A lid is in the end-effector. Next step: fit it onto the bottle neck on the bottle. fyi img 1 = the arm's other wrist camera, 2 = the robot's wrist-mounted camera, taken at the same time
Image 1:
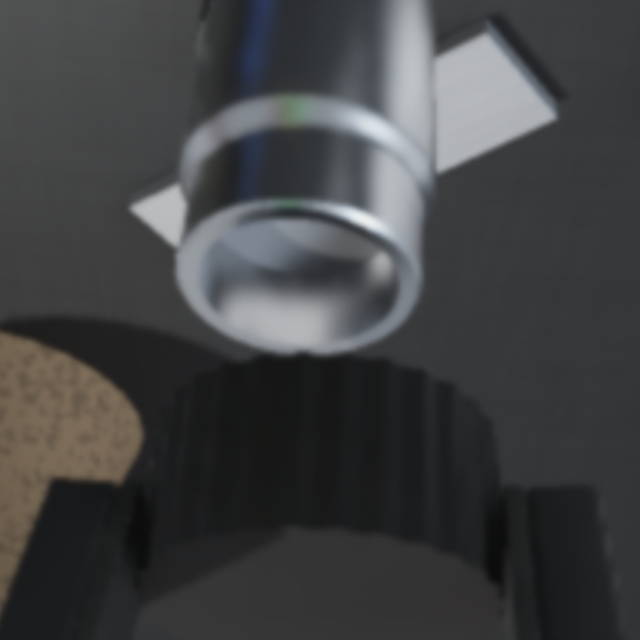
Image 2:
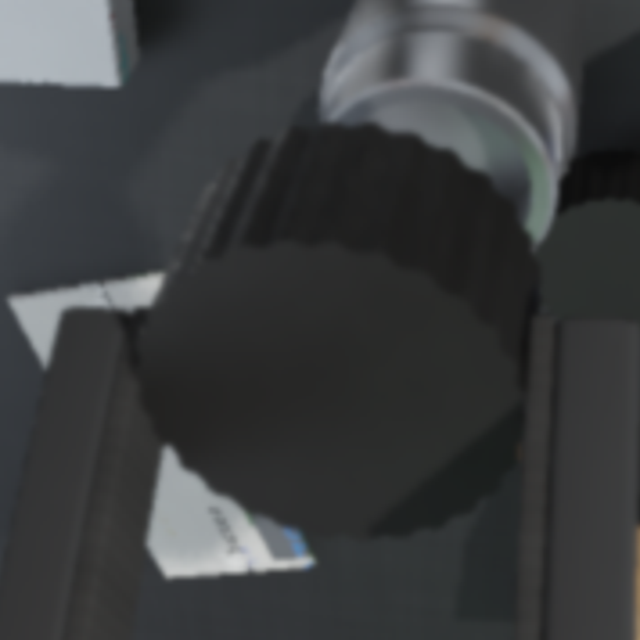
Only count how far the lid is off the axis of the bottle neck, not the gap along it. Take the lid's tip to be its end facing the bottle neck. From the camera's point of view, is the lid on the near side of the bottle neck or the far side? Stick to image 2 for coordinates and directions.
The near side.
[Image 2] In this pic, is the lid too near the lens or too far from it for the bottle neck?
Too near
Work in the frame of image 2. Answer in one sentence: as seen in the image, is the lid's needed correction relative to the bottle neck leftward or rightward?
Its needed correction is rightward.
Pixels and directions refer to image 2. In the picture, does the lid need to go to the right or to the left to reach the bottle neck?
It needs to go to the right.
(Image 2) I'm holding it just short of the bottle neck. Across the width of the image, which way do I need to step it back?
To the right.
